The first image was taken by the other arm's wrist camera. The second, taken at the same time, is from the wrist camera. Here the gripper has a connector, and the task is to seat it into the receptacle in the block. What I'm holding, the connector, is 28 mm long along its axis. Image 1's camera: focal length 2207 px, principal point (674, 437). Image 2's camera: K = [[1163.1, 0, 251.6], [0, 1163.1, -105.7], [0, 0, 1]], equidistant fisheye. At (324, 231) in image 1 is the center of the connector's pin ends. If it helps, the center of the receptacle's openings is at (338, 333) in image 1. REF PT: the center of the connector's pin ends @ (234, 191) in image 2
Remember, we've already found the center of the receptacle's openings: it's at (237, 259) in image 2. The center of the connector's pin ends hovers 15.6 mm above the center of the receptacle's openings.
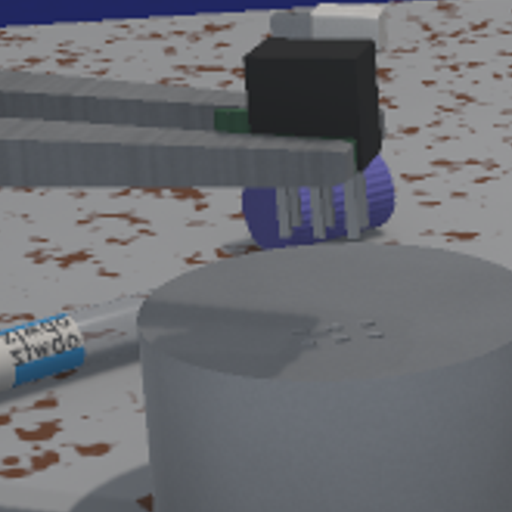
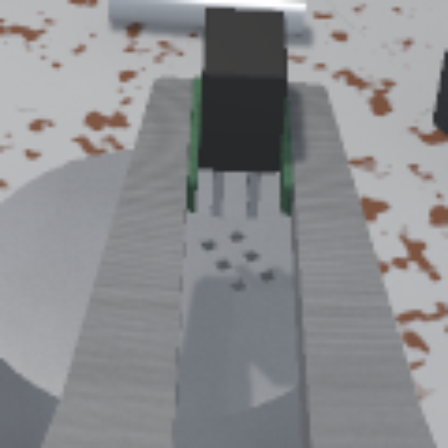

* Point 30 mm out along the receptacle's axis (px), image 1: (328, 139)
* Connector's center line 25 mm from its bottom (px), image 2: (244, 55)

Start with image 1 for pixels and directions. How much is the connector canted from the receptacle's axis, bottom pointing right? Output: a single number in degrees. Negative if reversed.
2
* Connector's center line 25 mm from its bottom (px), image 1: (310, 64)
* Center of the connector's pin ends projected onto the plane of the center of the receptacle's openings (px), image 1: (330, 329)
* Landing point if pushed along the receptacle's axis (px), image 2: (229, 266)

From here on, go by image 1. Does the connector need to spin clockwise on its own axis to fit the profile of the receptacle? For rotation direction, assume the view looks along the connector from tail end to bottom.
No

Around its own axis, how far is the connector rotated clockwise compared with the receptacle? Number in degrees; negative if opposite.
28

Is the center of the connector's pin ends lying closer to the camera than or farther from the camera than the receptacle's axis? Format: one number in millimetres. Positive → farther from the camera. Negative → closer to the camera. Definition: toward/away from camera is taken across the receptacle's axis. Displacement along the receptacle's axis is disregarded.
1.7

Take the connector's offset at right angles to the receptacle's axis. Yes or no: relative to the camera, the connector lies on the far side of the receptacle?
Yes

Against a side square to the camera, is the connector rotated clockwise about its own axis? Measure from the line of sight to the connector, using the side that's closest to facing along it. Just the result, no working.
Yes
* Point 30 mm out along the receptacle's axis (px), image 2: (248, 108)
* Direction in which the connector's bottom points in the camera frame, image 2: [-0.06, 0.89, 0.46]
